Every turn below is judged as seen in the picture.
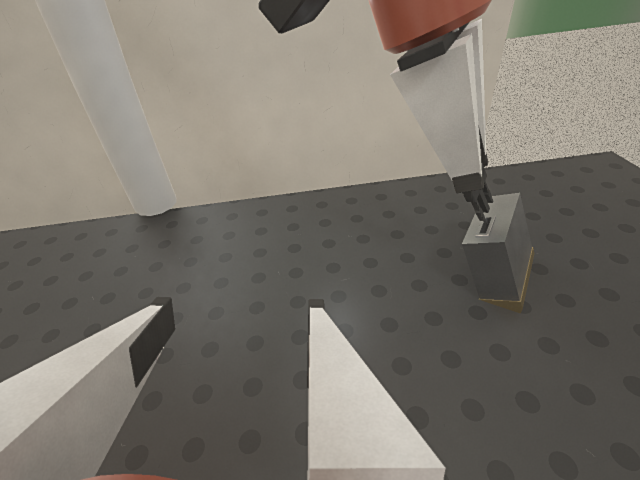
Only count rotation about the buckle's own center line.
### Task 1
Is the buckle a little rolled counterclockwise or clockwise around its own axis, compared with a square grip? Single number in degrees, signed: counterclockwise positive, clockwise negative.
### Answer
-19

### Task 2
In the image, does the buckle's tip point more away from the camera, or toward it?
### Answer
away
